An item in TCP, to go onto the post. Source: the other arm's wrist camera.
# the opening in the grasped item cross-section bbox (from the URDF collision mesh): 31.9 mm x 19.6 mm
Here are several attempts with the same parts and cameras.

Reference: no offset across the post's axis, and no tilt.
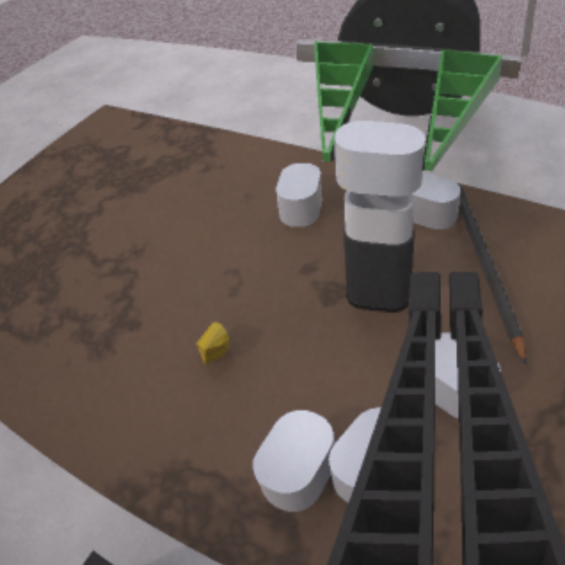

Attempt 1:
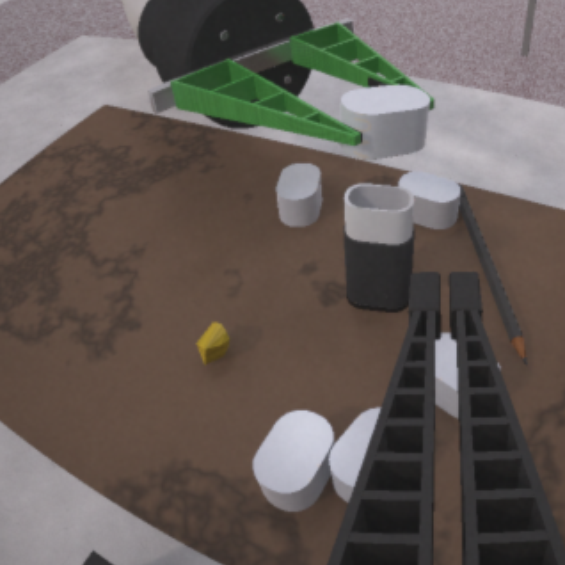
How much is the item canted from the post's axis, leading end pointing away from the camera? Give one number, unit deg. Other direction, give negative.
-2

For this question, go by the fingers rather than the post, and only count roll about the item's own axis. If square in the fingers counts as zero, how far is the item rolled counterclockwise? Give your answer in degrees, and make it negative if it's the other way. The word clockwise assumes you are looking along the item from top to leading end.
-20

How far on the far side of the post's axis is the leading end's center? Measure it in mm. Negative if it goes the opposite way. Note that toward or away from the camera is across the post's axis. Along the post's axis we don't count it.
+7.7
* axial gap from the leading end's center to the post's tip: 23.1 mm

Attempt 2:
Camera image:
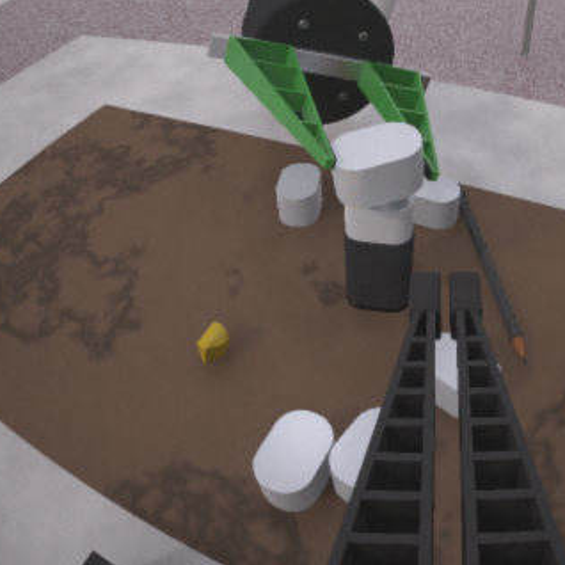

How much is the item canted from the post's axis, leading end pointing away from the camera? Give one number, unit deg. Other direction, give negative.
+6

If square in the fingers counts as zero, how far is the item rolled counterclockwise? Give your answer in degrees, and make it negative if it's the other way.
+2

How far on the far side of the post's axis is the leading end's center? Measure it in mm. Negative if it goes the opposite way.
-7.7
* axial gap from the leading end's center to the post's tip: 12.9 mm

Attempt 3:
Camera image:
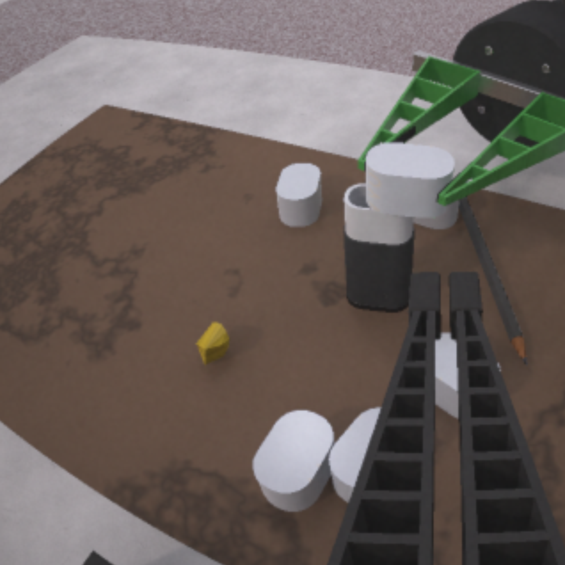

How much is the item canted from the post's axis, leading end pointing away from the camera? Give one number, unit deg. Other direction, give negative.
0

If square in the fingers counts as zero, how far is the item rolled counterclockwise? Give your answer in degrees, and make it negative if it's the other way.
+28

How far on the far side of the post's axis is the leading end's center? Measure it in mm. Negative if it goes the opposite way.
-1.0
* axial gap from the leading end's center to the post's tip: 0.4 mm

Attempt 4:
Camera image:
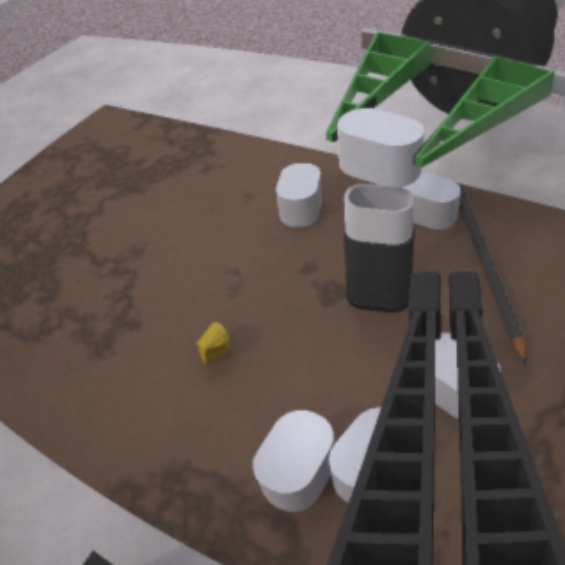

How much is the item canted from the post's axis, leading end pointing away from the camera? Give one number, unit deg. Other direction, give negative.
0

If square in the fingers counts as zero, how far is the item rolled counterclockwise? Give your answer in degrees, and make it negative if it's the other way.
0

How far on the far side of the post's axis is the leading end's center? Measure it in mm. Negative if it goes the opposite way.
+6.8
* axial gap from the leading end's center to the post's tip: 11.3 mm

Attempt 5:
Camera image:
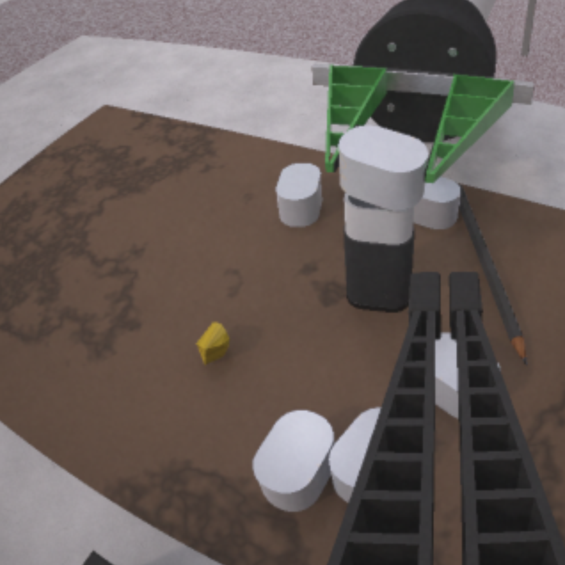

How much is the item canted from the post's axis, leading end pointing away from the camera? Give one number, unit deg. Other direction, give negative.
+6

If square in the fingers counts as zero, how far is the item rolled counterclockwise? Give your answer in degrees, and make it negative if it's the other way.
-14

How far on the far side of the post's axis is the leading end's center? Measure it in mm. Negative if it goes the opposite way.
-1.8
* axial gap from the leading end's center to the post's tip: 7.6 mm

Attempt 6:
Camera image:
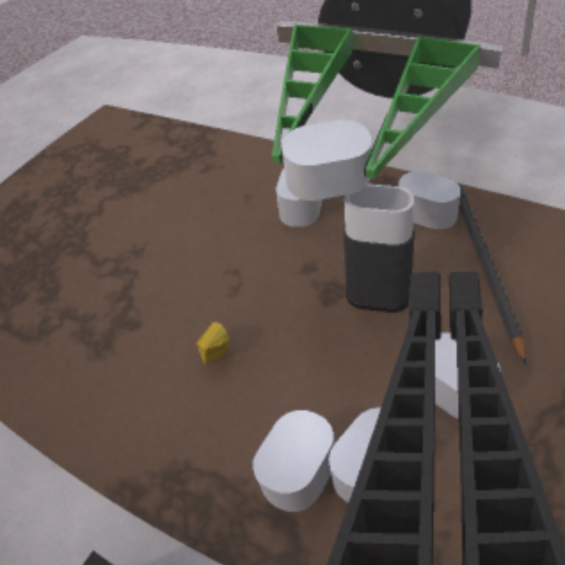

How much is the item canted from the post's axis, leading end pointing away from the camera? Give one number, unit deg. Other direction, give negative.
+10

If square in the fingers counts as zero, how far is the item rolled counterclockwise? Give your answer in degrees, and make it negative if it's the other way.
+31

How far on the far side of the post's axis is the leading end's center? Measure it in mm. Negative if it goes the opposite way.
+3.8
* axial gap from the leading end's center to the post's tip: 8.8 mm

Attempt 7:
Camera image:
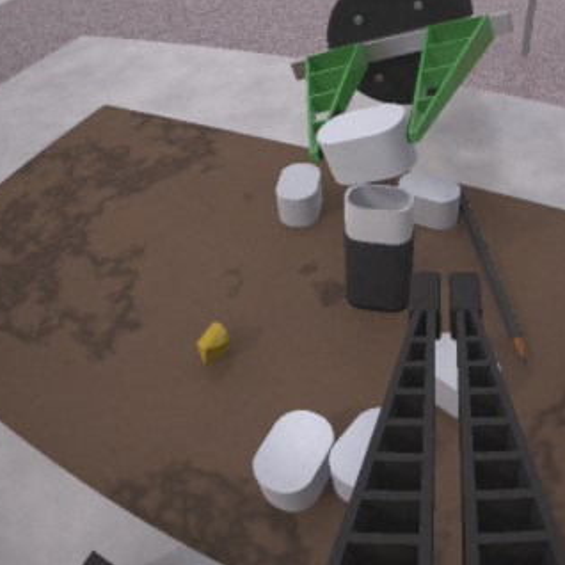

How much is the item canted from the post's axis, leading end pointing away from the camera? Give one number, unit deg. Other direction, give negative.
-2

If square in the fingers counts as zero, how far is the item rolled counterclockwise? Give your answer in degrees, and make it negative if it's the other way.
0

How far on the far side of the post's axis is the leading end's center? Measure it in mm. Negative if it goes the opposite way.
-1.6
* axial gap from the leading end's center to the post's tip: 18.1 mm
